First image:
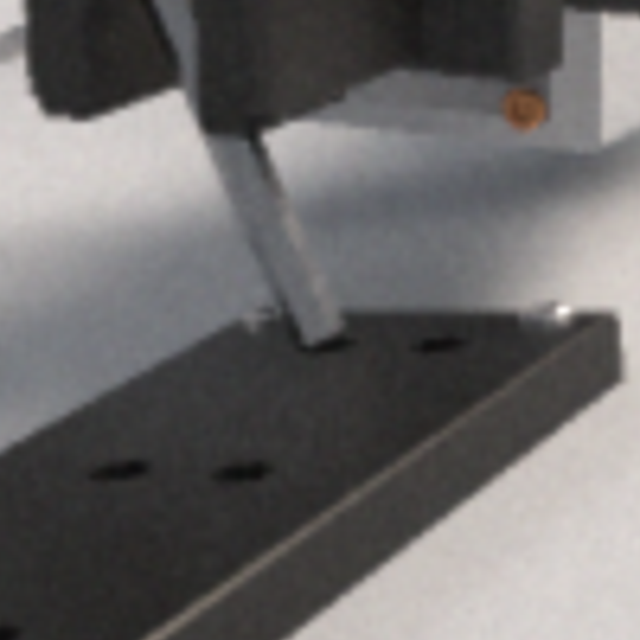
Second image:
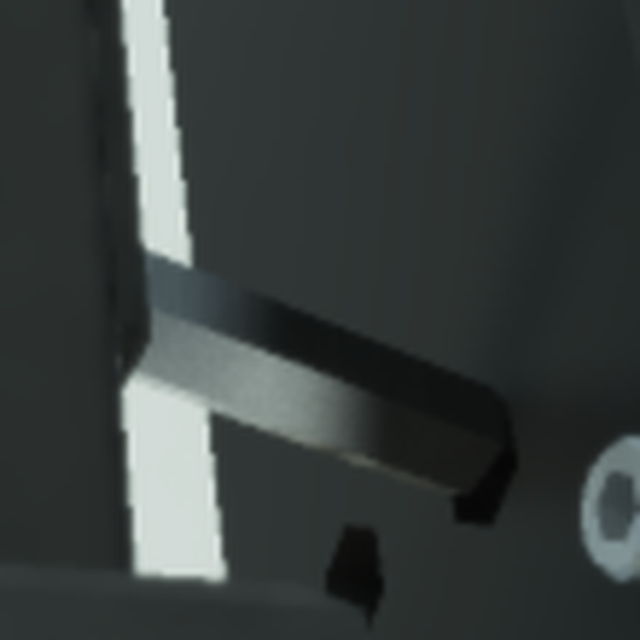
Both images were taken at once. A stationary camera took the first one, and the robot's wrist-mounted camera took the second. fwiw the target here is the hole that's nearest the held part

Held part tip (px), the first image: (321,340)
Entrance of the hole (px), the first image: (328,345)
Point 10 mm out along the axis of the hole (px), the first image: (315,249)
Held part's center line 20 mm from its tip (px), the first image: (240,156)
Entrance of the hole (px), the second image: (480,461)
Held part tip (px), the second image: (464,441)
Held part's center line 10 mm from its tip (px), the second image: (289,373)
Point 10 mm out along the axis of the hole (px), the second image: (264,430)
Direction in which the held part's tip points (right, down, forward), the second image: [0.84, 0.31, 0.45]
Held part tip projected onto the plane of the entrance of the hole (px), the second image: (481,443)
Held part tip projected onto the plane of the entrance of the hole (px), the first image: (322,347)

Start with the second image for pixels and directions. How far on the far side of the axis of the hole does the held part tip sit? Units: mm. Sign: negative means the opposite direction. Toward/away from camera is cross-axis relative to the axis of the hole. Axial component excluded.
0.2

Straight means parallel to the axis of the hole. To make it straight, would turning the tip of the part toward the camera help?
Yes

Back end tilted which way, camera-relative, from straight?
Toward the camera.

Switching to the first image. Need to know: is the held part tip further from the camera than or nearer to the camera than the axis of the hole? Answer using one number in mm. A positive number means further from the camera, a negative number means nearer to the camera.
-0.5
